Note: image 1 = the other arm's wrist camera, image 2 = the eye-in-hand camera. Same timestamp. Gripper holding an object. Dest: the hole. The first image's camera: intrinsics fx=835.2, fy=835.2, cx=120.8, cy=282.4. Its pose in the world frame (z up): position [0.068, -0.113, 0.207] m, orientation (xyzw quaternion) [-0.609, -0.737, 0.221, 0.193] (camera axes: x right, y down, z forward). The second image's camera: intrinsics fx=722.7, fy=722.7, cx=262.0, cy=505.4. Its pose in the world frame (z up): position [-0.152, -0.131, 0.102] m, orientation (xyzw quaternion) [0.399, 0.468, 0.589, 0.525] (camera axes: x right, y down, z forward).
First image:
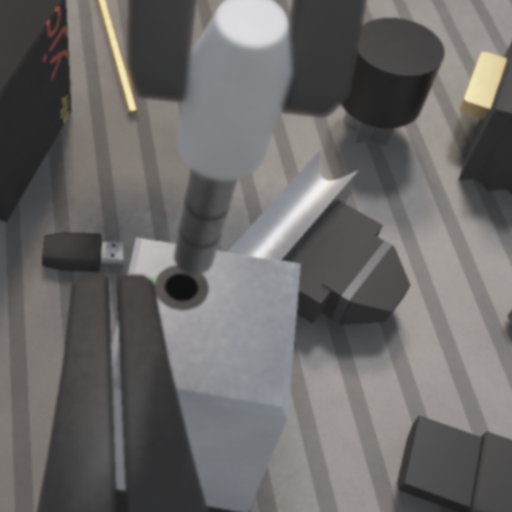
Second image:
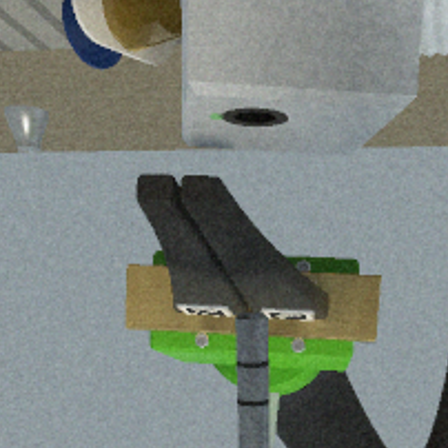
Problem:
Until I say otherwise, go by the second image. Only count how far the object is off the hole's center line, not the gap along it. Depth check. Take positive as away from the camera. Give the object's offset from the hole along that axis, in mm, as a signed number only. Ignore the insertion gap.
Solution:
+15
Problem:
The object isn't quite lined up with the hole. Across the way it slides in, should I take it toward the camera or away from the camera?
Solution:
toward
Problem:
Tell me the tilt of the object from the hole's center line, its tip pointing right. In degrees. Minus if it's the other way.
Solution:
-2
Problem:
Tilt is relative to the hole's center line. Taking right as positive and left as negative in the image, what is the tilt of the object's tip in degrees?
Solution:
-2°
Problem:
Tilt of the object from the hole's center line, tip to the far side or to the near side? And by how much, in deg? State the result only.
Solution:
6° to the near side
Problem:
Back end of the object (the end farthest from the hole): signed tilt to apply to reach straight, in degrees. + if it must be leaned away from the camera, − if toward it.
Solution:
-6°
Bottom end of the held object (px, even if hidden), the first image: (193, 259)
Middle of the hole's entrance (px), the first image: (181, 287)
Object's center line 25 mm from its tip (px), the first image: (215, 166)
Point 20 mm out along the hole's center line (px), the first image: (189, 224)
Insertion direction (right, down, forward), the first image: [-0.01, 0.56, 0.83]
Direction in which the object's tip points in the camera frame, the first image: [-0.04, 0.47, 0.88]
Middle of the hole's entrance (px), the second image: (254, 117)
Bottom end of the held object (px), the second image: (251, 312)
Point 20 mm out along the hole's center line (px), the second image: (252, 249)
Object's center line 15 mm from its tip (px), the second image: (253, 390)
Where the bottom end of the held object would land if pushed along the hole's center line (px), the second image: (254, 140)
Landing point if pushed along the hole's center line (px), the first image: (179, 353)
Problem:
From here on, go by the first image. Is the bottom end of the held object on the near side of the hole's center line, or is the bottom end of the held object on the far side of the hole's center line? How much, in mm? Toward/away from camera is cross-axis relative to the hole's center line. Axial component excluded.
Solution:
15 mm to the near side
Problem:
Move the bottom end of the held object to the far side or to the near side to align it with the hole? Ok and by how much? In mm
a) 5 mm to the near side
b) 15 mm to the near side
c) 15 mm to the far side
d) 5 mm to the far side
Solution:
c
